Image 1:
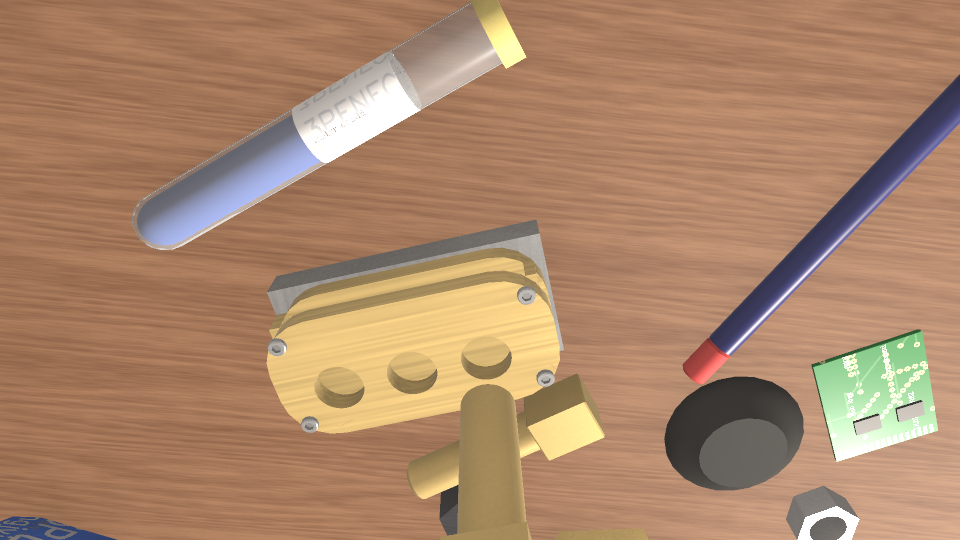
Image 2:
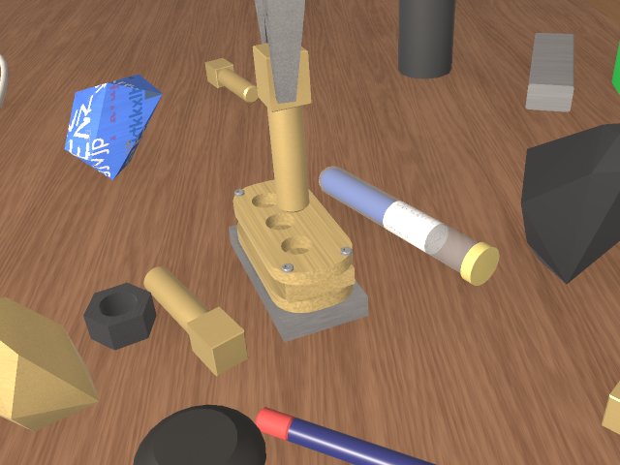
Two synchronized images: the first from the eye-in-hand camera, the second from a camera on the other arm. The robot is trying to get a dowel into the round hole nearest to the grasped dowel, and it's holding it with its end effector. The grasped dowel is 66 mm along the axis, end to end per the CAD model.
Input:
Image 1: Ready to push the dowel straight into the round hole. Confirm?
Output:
Yes. It's lined up and straight, so guide it straight in.
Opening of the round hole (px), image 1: [486, 358]
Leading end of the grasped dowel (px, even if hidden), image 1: [487, 403]
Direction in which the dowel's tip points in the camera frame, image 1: [-0.01, -0.43, 0.90]
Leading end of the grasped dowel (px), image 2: [293, 205]
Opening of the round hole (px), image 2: [297, 245]
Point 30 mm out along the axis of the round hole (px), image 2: [291, 184]
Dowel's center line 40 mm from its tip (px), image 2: [285, 115]
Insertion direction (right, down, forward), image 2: [0.06, 0.83, 0.56]
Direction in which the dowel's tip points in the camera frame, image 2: [0.06, 0.83, 0.56]
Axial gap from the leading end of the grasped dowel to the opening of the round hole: 19.9 mm
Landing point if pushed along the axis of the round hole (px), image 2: [296, 245]
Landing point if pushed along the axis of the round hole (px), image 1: [486, 358]
